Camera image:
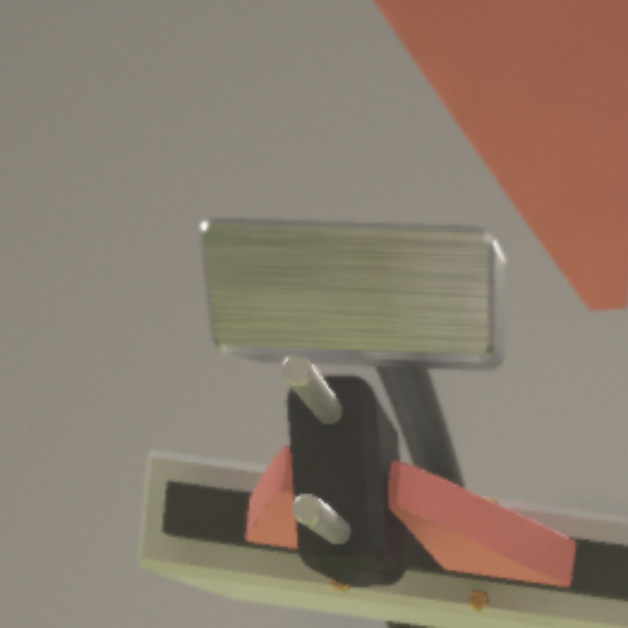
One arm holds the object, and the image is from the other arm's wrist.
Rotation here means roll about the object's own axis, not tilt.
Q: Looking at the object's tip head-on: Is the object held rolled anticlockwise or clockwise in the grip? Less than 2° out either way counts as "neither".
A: Anticlockwise
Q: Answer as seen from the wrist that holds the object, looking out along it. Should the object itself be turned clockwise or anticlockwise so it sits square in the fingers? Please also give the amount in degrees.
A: Anticlockwise, 10°
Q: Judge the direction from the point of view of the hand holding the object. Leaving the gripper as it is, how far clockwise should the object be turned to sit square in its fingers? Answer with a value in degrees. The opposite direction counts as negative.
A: -10
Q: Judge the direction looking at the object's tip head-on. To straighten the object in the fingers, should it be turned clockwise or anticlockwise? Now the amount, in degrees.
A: Clockwise, 10°
